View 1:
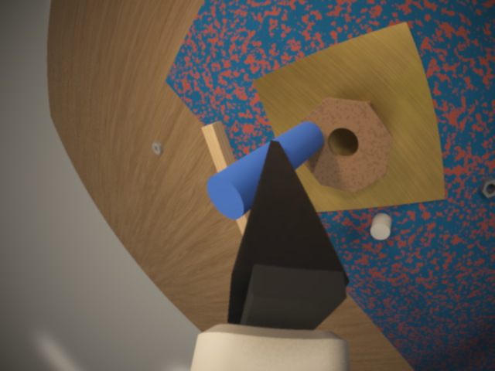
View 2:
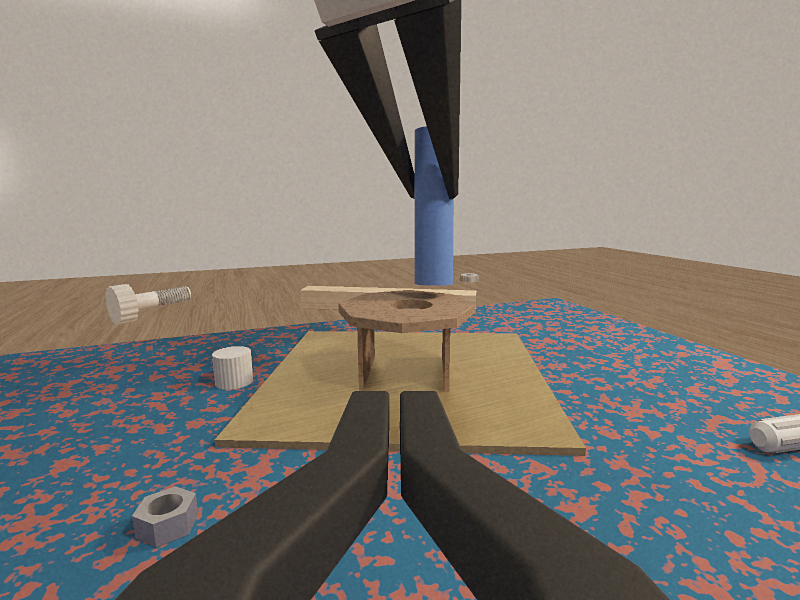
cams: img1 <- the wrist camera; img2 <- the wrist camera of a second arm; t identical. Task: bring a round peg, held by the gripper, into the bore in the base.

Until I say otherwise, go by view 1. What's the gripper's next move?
Swing the round peg's tail end 5° to the right and 3° toward the top of the picture, pivoting on its tip. Move the round peg 29.1 mm to the right and 2.0 mm toward the bottom of the picture. Then push it straight in.
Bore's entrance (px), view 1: (342, 143)
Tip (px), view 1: (309, 136)
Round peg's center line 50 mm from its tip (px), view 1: (279, 158)
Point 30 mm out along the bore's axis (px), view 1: (334, 155)
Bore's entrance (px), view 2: (411, 304)
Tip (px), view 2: (433, 283)
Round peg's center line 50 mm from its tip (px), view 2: (434, 212)
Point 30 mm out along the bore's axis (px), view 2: (411, 260)
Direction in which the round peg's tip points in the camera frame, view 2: [0.00, 0.99, 0.12]
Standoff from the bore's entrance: 9.3 mm
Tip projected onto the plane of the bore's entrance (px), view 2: (433, 296)
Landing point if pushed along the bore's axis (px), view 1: (312, 134)
